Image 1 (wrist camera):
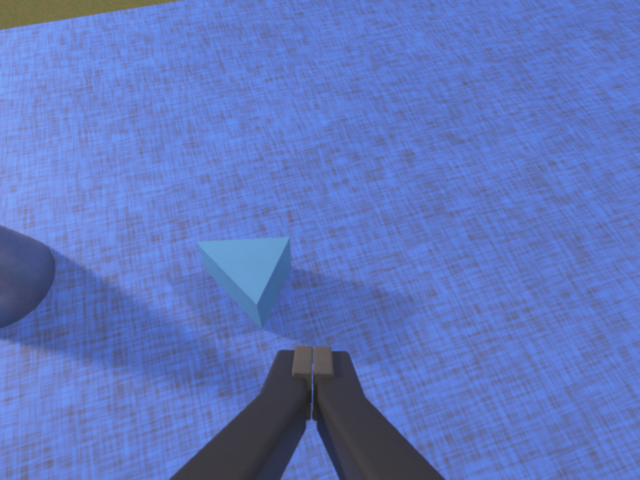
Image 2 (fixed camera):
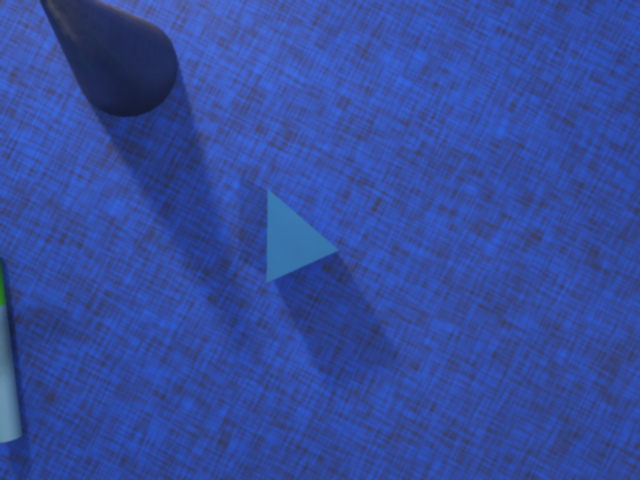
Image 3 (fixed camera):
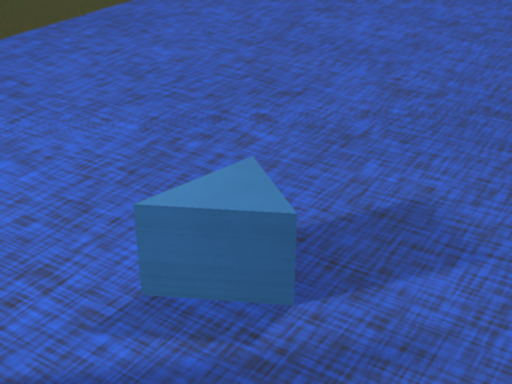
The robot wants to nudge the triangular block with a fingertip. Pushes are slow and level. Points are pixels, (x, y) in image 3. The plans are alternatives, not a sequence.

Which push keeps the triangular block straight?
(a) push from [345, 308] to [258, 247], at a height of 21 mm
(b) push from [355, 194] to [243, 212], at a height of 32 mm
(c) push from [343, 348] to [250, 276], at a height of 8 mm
(b)

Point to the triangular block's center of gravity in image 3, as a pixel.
[229, 235]
